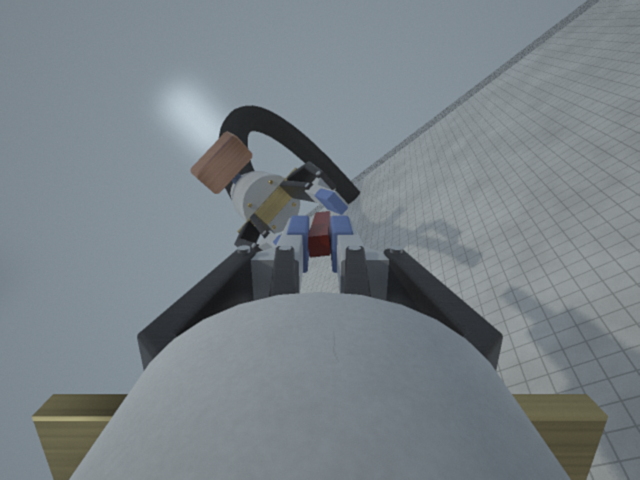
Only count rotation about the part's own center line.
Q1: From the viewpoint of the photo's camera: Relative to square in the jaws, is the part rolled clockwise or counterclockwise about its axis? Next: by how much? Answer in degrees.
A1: counterclockwise, 7.2°
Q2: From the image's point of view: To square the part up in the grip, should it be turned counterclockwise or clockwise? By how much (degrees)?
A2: clockwise, 7.2°
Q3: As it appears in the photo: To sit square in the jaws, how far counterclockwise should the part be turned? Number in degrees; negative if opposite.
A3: -7.2
